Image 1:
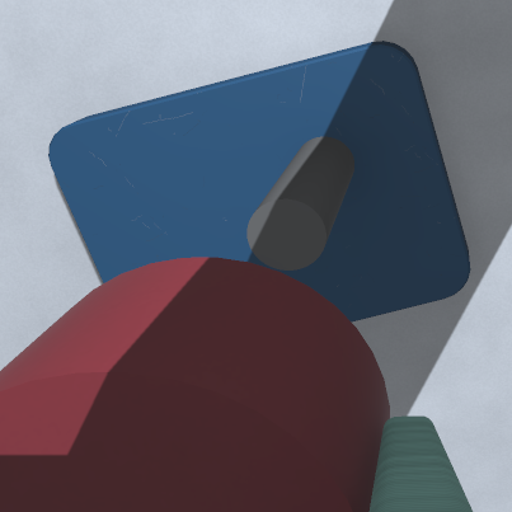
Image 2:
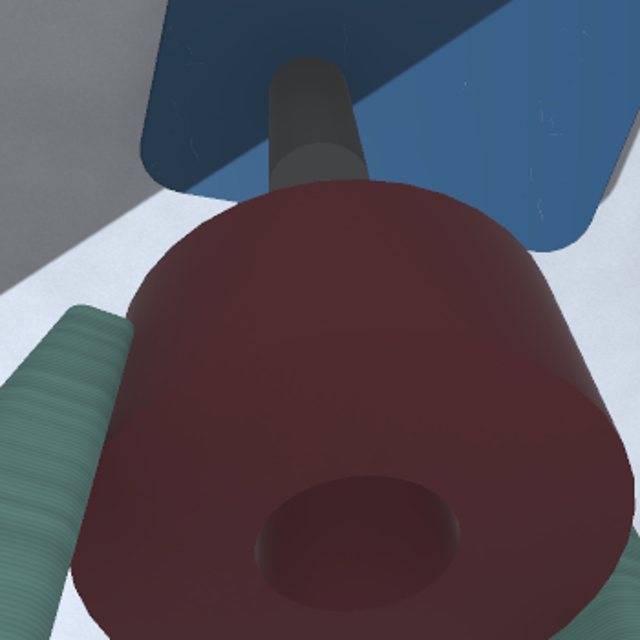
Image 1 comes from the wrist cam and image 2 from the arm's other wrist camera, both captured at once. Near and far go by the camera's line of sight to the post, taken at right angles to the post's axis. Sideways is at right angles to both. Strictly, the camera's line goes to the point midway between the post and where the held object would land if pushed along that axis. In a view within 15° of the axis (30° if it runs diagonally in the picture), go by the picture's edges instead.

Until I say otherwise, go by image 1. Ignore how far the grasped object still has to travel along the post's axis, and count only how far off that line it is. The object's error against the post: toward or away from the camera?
Away
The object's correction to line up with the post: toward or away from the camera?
Toward
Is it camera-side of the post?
No.
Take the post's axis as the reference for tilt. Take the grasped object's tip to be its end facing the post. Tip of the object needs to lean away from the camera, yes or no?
No
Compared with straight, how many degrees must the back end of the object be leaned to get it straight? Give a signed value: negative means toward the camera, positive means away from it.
+3°
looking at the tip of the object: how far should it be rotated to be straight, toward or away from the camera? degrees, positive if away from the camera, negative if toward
-3°
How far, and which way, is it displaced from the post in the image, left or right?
3.3 mm right
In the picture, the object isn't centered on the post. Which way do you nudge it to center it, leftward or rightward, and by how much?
Leftward, 3.3 mm
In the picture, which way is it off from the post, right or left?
right
